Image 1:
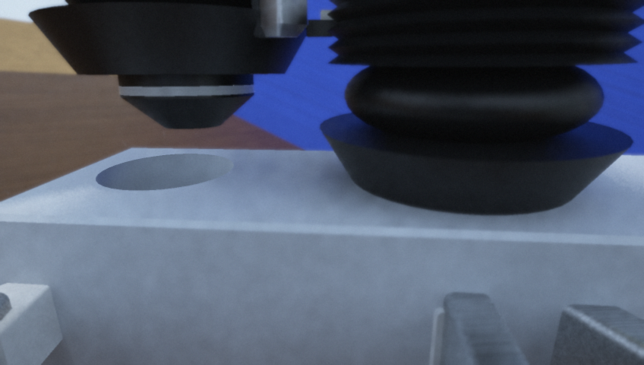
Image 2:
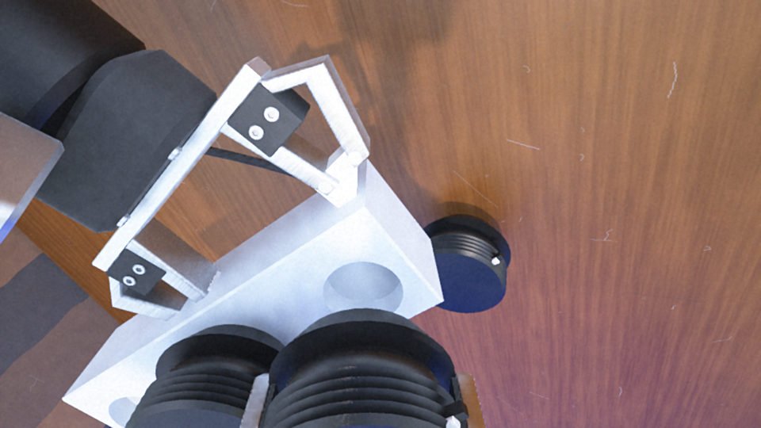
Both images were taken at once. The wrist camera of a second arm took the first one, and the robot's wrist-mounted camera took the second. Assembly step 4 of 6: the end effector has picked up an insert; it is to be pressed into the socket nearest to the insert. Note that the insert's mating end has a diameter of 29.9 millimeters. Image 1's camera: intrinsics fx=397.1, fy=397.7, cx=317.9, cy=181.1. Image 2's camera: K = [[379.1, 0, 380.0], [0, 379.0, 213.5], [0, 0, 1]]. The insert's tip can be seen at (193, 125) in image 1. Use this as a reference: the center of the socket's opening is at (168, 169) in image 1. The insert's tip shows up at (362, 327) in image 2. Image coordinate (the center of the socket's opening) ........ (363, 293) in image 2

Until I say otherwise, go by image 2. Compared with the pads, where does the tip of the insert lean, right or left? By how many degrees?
left, 2°

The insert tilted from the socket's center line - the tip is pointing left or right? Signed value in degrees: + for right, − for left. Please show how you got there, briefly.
Tip at (362, 327)
30 mm back along its center line: (362, 407)
If it were straight, that would be at (359, 404)
The difference has a component of 3.4 px right
At about 3.38 px/mm, that's 3.4 / 3.38 = 1.0 mm
Its tail end leans asin(1.0 / 30) = 2° that way, so its tip points left
So: -2

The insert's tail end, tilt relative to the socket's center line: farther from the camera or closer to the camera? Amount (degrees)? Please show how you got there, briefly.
Tip at (362, 327)
30 mm back along its center line: (362, 407)
If it were straight, that would be at (359, 404)
The difference has a component of 2.7 px farther from the camera
At about 2.07 px/mm, that's 2.7 / 2.07 = 1.3 mm
Its tail end leans asin(1.3 / 30) = 2° that way, so its tip points closer to the camera
So: farther, 2°

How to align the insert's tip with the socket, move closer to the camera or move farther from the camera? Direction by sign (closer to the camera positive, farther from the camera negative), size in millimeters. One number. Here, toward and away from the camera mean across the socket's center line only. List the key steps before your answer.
Image 2: tip at (362, 327), socket at (363, 293)
Image 1: tip at (193, 125), socket at (168, 169)
Let g be the gap along the axis, d the offset away from image 2's camera, and s the offset to the right in image 2
s ≈ 0.4 mm
In image 2 it looks 11.8 mm out along the axis: 0.67 g + 0.74 d = 11.8
In image 1 it looks 9.7 mm out along the axis: 0.97 g + 0.1 d + 0.24 s = 9.7
Solving: g = 9.1 mm, d = 7.7 mm
So: 7.7
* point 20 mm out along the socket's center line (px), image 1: (156, 81)
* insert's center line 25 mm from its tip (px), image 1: (183, 14)
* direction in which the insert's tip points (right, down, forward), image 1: [0.01, 0.97, 0.26]
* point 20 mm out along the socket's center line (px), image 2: (361, 335)
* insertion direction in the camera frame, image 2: [-0.01, -0.50, 0.86]
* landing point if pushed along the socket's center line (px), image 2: (363, 308)
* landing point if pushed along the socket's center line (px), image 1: (197, 162)

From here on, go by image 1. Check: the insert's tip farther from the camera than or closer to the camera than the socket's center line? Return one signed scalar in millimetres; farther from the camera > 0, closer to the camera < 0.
3.6

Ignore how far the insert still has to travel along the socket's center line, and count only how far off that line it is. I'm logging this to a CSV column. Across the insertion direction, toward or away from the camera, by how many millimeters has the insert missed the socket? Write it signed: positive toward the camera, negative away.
-3.6

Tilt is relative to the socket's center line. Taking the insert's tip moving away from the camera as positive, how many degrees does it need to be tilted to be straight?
3°

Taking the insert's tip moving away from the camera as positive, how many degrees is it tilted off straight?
-3°
